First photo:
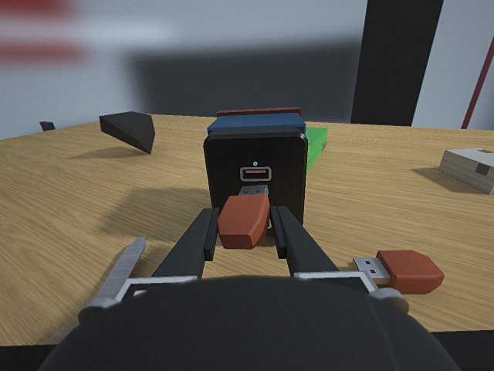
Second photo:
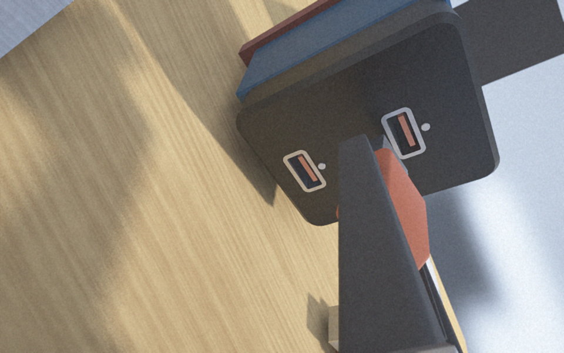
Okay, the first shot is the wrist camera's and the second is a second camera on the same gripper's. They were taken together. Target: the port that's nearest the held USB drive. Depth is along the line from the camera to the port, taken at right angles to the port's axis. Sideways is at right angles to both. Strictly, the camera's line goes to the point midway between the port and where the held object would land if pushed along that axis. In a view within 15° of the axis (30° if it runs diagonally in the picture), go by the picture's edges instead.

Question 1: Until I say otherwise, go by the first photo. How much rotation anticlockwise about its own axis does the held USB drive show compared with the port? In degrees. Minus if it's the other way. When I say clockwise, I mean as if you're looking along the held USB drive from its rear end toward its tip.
9

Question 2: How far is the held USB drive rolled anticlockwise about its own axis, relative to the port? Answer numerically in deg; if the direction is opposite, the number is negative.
9

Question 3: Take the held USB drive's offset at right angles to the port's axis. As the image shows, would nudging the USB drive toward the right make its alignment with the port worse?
Yes

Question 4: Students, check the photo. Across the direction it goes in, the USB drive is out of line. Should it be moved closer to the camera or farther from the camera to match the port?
Closer

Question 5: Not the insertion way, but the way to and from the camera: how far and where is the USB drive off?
4.9 mm too far from the camera

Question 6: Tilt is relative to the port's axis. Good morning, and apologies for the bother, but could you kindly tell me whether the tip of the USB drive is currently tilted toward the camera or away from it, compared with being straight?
Toward

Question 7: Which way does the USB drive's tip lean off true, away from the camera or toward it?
Toward

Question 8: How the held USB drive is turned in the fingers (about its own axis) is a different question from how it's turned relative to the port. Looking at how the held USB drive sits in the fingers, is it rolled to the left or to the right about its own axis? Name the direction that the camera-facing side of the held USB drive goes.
left

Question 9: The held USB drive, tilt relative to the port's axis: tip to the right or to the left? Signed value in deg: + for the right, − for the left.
8

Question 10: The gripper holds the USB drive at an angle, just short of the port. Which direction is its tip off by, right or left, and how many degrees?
Right, 8 degrees

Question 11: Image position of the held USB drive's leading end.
[255, 189]

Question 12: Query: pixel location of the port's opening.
[255, 174]

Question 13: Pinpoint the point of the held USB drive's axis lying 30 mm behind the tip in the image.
[238, 234]

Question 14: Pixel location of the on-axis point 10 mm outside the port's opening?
[254, 183]

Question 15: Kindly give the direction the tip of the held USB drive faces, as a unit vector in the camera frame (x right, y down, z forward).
[0.23, -0.52, 0.82]

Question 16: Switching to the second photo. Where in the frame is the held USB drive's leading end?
[387, 156]

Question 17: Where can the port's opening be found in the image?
[403, 134]

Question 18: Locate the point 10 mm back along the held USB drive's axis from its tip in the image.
[386, 179]

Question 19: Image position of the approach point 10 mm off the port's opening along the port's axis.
[410, 158]

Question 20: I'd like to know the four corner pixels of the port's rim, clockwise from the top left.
[385, 119], [405, 110], [421, 149], [402, 156]

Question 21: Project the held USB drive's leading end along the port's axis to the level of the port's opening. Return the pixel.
[384, 141]

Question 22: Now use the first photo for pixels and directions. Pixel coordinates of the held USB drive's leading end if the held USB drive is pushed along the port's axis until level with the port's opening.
[256, 183]
